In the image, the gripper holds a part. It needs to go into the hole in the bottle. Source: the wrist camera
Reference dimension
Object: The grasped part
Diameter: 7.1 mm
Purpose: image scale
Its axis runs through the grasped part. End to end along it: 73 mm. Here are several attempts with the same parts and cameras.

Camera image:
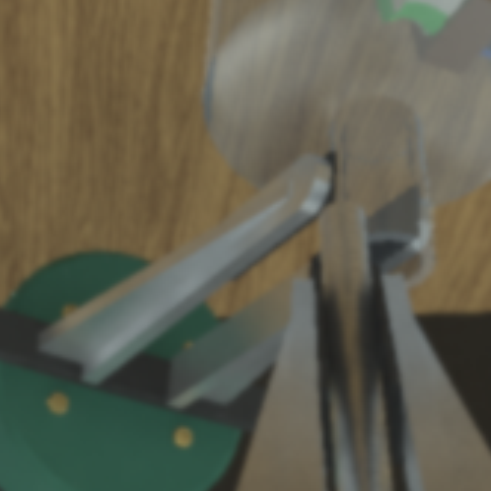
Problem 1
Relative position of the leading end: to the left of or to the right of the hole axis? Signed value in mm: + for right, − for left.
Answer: -6.5
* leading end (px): [341, 217]
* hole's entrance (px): [385, 263]
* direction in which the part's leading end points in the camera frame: [-0.14, -0.70, 0.70]

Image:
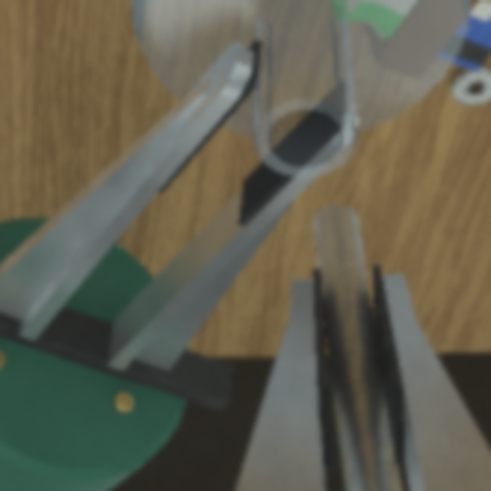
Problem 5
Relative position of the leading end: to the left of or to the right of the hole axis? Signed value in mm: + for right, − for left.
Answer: 4.1
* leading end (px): [335, 222]
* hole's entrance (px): [305, 139]
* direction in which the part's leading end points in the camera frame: [-0.19, -0.65, 0.74]

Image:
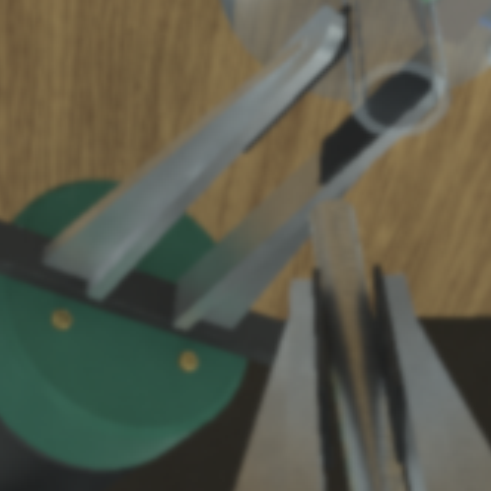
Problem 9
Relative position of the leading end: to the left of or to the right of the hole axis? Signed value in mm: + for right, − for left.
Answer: -12.8
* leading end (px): [331, 214]
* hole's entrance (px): [400, 100]
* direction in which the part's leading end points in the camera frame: [-0.21, -0.73, 0.65]

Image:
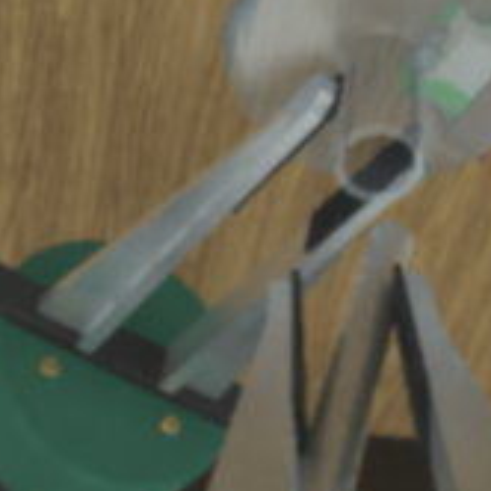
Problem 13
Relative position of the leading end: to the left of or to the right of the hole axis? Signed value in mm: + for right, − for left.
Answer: 2.3
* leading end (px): [391, 241]
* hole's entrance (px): [379, 164]
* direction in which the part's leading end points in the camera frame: [0.07, -0.45, 0.89]
